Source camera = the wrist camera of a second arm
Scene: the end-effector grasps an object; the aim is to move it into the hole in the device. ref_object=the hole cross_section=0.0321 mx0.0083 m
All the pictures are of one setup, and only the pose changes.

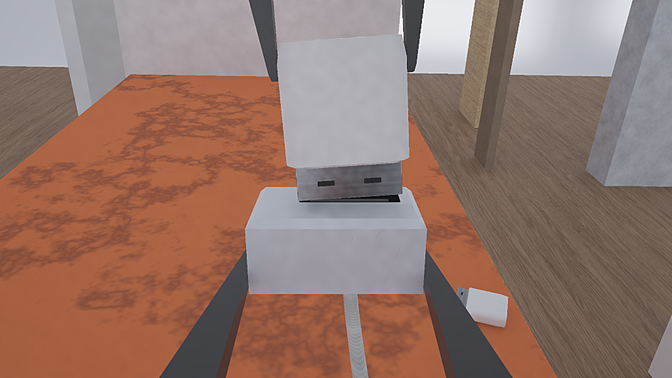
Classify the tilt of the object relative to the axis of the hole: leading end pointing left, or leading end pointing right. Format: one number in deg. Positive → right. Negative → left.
4
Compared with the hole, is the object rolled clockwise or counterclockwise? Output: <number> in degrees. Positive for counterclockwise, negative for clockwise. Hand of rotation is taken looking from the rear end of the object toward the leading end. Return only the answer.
1
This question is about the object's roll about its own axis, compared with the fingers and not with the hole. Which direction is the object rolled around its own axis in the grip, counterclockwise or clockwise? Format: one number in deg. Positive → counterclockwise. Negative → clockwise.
0
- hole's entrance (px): (349, 197)
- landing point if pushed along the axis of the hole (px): (349, 206)
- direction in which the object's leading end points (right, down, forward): [0.07, 0.95, 0.29]

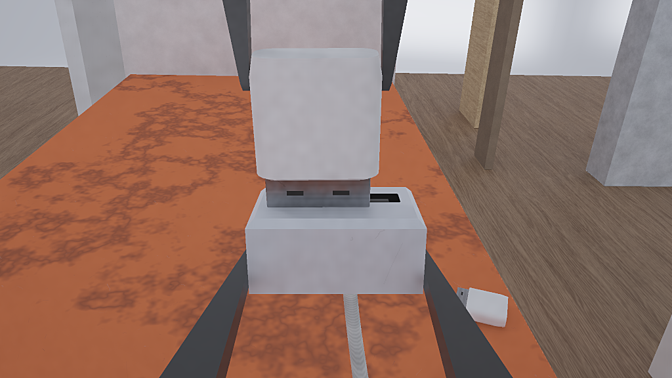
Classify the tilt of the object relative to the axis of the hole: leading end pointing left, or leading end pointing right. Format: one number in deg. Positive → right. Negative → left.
0
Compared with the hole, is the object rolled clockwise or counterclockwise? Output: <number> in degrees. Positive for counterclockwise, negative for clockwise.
0
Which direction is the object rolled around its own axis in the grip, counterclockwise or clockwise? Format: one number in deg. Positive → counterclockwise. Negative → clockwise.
0
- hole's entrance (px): (349, 197)
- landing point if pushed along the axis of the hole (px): (318, 203)
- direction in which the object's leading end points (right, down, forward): [0.00, 0.89, 0.45]

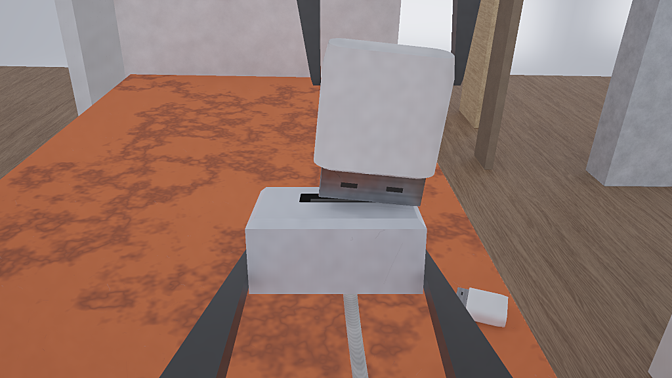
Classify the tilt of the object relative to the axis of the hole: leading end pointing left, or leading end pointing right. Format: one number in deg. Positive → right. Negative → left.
-6
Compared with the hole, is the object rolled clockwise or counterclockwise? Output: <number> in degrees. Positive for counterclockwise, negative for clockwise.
0
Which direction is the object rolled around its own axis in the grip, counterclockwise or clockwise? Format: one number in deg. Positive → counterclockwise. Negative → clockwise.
0
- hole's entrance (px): (349, 197)
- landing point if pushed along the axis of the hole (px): (368, 203)
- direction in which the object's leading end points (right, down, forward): [-0.10, 0.89, 0.45]

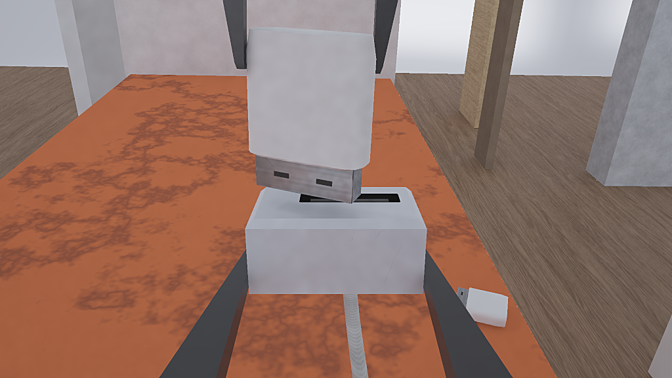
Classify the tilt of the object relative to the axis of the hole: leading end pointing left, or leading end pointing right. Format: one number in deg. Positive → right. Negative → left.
-2
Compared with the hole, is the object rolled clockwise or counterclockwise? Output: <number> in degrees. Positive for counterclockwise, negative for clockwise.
-22
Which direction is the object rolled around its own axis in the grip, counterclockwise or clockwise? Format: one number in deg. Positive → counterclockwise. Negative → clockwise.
-22
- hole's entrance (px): (349, 197)
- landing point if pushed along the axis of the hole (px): (308, 208)
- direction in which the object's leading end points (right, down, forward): [-0.03, 0.93, 0.38]

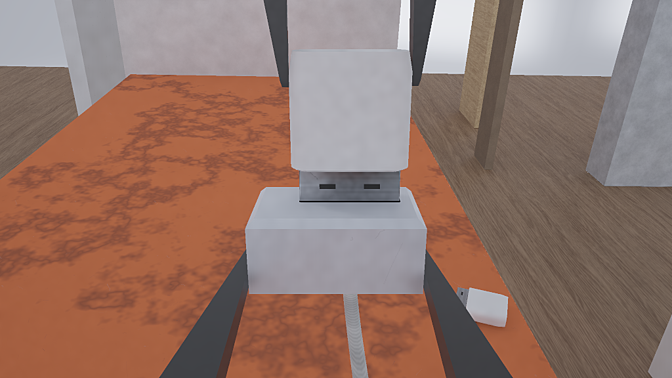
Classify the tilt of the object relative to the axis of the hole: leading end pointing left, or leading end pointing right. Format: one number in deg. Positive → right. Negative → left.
0
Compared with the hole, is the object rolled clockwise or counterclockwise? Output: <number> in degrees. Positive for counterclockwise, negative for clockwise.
0
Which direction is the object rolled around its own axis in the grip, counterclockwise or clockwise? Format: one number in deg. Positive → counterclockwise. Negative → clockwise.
-4
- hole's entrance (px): (349, 197)
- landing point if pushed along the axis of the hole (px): (349, 198)
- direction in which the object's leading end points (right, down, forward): [0.00, 0.95, 0.32]

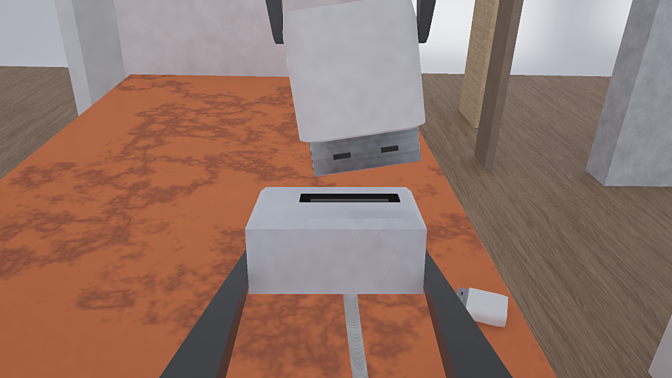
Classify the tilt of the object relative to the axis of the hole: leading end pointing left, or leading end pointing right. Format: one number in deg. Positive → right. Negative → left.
8
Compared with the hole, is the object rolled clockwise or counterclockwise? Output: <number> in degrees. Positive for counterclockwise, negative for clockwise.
3
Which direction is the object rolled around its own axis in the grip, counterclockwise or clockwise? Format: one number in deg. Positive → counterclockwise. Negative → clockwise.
0
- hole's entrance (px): (349, 197)
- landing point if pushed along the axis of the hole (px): (365, 207)
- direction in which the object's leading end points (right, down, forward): [0.14, 0.94, 0.31]

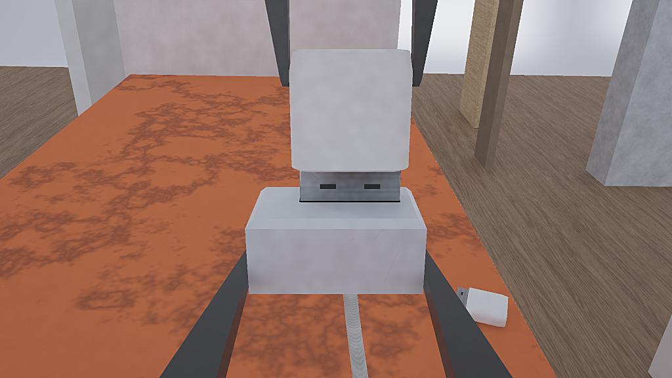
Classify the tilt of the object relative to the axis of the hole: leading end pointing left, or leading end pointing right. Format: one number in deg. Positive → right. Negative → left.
0
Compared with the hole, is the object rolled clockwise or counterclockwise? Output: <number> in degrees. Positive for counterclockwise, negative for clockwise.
0
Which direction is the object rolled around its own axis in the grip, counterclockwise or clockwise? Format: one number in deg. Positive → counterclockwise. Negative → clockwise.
0
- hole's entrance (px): (349, 197)
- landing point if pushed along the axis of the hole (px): (349, 197)
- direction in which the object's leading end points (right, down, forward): [0.00, 0.95, 0.33]

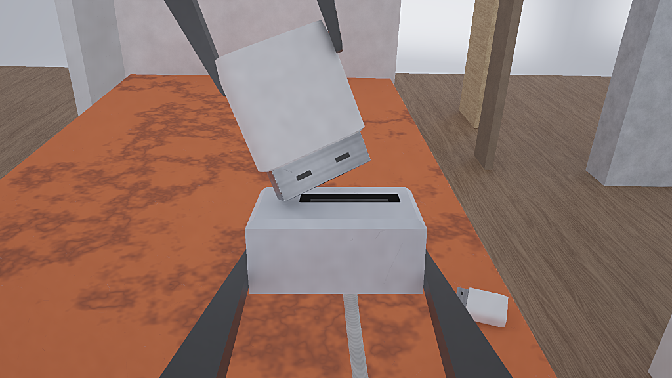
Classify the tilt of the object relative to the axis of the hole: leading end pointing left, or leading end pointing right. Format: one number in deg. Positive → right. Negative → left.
21
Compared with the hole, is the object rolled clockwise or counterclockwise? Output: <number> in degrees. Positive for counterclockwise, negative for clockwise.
24
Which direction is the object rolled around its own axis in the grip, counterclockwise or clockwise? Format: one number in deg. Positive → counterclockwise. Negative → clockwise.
24
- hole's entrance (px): (349, 197)
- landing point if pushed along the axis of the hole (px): (325, 197)
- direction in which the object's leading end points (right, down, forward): [0.36, 0.90, 0.23]
